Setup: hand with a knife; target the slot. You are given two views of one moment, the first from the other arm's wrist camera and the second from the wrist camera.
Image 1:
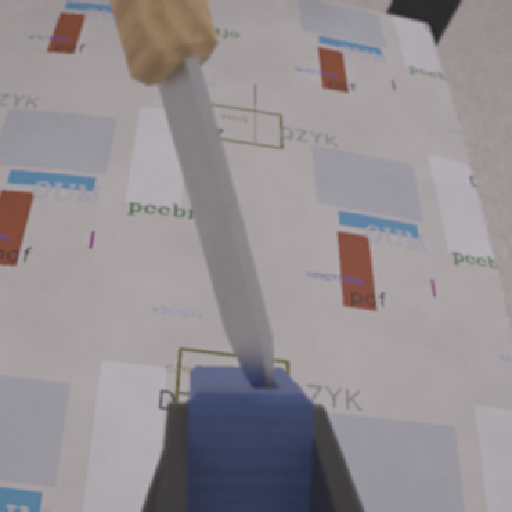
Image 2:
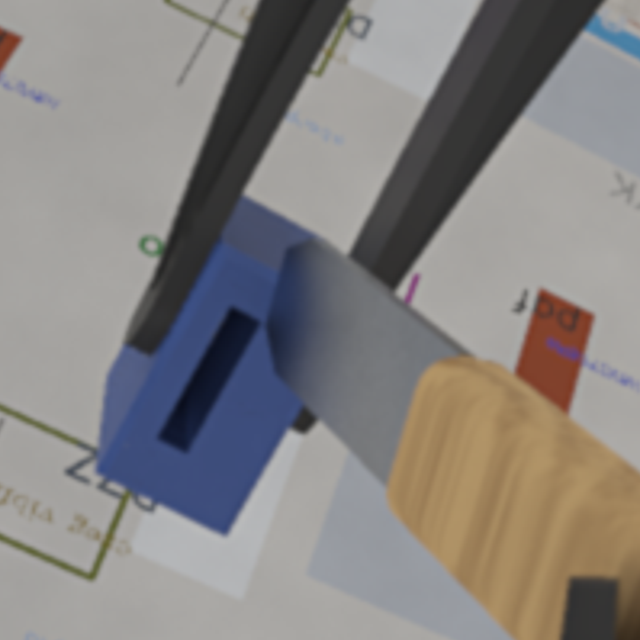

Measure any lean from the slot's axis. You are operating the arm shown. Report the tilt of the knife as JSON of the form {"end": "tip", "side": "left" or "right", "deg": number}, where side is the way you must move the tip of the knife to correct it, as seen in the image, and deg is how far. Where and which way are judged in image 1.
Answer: {"end": "tip", "side": "left", "deg": 16}

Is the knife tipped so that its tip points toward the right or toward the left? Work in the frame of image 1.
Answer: Its tip points toward the right.

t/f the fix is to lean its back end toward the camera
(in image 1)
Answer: false

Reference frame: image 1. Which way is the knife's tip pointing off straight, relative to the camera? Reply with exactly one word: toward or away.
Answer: away

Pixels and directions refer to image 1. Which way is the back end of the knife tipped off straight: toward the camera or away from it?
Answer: The back end is tipped toward the camera.

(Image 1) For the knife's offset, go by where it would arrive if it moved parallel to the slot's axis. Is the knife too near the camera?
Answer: Yes
